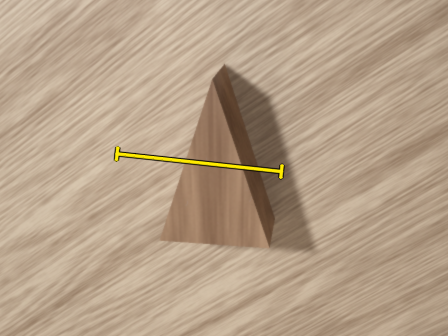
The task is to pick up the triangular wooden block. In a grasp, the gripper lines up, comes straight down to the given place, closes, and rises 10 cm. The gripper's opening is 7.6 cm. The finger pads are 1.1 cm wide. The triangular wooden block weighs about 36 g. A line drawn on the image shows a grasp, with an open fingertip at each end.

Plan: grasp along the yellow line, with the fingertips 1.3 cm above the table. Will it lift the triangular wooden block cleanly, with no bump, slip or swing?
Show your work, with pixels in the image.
Open fingertips: (117, 153) and (281, 171)
Way in: clear.
The fingers overlap it by 1.8 cm from their tips.
Width at the pads: 3.2 cm
Once gripped, the pads press on it about 20° from head-on.
Weight: about 36 g
Center of mass: (219, 180), 0.7 cm horizontally from the middle of where it's gripped
The pads can hold that.
Answer: Yes
